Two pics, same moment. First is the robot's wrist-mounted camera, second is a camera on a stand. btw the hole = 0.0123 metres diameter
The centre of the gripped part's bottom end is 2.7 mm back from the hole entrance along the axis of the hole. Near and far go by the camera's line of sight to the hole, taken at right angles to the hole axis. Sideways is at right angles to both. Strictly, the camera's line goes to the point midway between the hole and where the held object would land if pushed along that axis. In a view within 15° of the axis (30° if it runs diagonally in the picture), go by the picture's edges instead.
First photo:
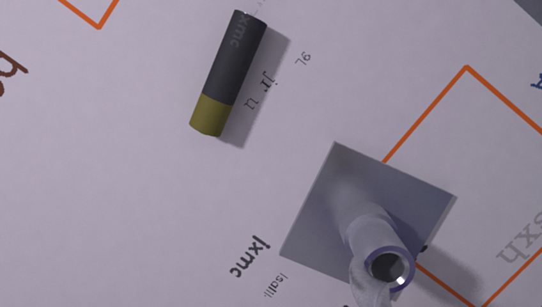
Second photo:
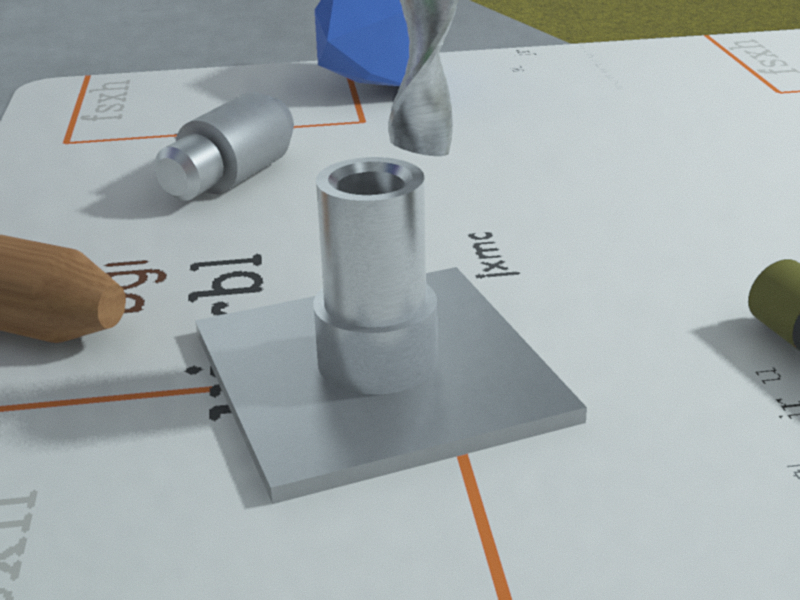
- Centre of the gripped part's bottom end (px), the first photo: (359, 271)
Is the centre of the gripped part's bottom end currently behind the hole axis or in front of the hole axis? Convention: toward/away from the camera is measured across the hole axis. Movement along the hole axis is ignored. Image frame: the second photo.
Behind
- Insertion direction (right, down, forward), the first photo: [0.00, -0.24, 0.97]
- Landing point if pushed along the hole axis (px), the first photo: (357, 267)
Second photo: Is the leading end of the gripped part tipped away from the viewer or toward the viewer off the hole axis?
Away
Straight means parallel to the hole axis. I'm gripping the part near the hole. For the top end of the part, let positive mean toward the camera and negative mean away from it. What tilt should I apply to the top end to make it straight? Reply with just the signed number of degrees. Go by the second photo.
-6
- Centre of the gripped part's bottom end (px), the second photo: (419, 146)
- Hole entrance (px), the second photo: (370, 177)
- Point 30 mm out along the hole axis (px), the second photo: (363, 10)
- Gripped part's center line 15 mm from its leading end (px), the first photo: (371, 290)
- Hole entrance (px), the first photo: (388, 269)
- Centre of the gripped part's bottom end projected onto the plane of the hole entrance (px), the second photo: (419, 160)
